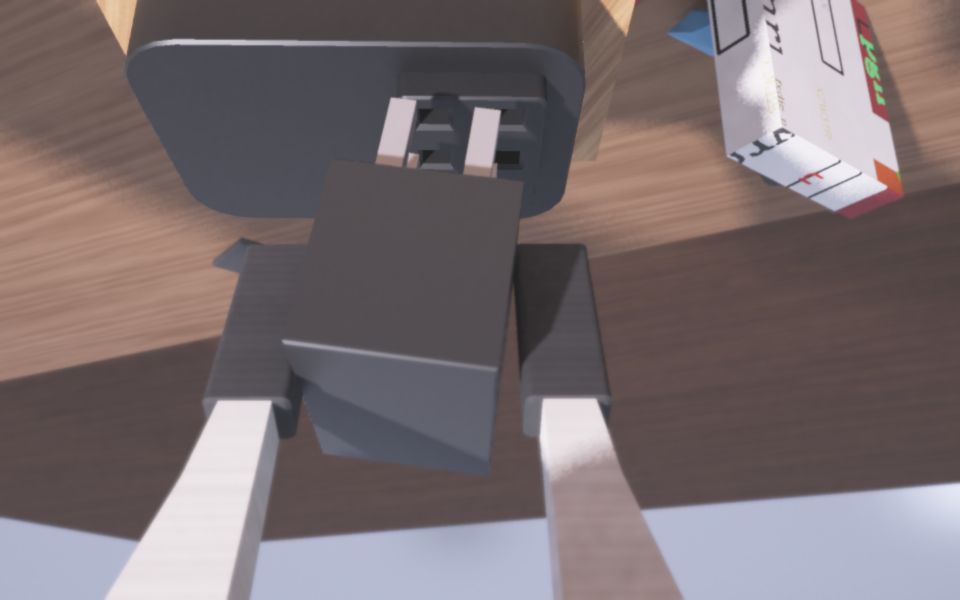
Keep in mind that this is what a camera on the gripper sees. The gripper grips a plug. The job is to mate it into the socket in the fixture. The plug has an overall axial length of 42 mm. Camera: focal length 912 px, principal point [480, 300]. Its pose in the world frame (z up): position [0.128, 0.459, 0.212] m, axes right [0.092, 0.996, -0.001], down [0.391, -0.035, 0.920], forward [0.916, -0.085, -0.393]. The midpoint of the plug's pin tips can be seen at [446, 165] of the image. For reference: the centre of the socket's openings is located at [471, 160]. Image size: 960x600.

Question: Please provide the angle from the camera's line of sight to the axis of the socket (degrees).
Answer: 58°
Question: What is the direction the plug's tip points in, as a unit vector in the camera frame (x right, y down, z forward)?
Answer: [0.13, -0.86, 0.49]
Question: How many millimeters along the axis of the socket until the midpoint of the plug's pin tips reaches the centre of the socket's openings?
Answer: 9.2 mm
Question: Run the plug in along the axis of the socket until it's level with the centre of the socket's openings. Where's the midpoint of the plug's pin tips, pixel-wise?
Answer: [447, 114]
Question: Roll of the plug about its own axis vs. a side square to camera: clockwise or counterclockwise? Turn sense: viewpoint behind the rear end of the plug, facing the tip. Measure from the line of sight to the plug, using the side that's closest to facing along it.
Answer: Counterclockwise
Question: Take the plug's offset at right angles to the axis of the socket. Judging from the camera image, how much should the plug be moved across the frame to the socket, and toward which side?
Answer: 4.0 mm toward the right
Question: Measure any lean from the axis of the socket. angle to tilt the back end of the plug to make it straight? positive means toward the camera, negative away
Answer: -6°
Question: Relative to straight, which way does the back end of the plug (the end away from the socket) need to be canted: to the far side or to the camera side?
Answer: Far side
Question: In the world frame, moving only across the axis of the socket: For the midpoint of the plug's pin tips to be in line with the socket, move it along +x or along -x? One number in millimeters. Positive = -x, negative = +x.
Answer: -13.7
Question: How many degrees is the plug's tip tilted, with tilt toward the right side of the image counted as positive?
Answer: 8°
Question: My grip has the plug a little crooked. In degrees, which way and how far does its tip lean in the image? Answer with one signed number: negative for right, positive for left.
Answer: -8°
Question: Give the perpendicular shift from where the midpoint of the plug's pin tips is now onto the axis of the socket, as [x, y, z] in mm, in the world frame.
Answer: [13.7, 2.4, 0.0]
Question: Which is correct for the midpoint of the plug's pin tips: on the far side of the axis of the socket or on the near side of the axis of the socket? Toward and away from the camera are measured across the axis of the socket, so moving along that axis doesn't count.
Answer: Near side
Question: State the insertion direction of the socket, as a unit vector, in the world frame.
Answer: [0.00, 0.00, -1.00]
